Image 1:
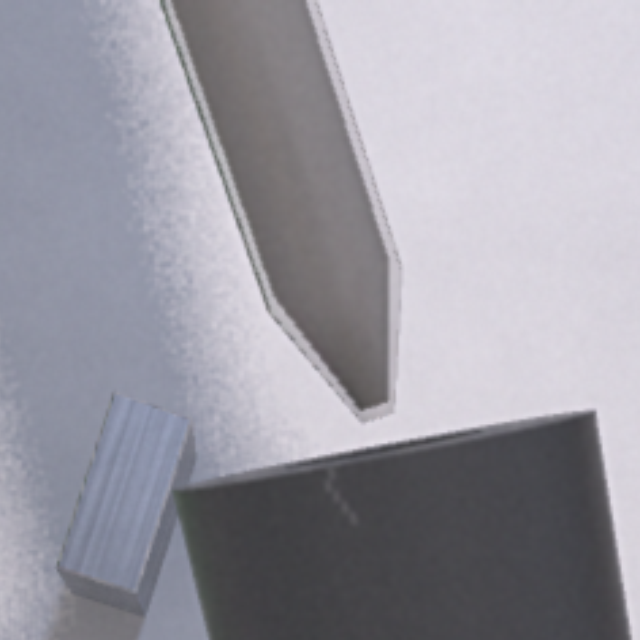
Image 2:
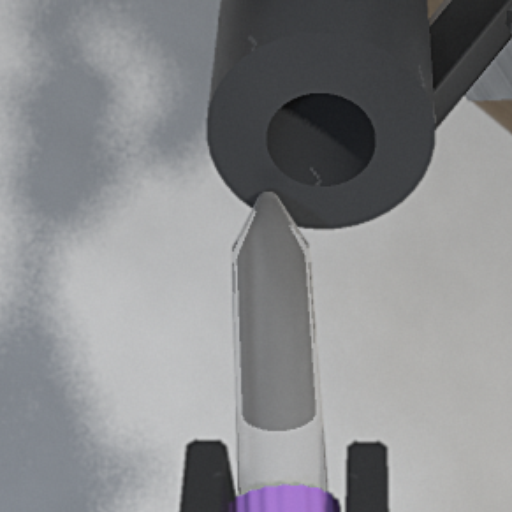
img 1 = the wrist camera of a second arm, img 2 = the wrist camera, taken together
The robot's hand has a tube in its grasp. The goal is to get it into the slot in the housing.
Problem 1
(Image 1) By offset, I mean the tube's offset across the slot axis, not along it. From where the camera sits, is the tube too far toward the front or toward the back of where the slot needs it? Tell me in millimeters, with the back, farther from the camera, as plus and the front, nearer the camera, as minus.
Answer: +9.4 mm
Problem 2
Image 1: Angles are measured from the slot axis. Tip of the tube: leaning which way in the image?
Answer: Right
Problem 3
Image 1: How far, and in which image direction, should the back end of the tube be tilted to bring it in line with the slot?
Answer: 7° to the right
